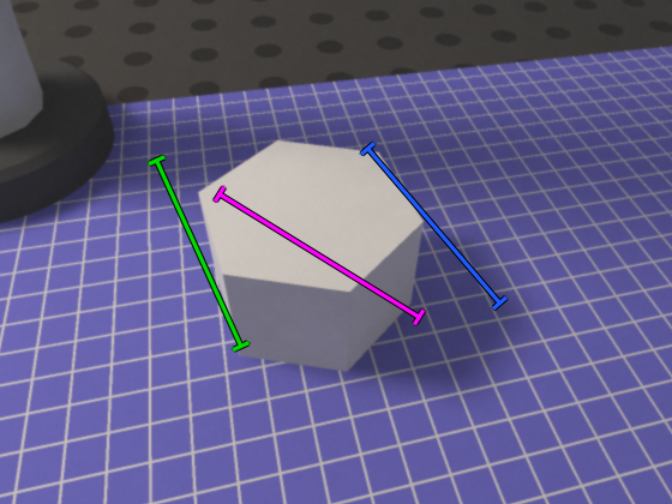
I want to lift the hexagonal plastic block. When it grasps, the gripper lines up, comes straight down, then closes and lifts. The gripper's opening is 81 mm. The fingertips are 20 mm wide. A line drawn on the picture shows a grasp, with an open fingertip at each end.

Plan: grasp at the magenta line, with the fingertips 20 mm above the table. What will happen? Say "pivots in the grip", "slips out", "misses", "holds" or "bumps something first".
holds
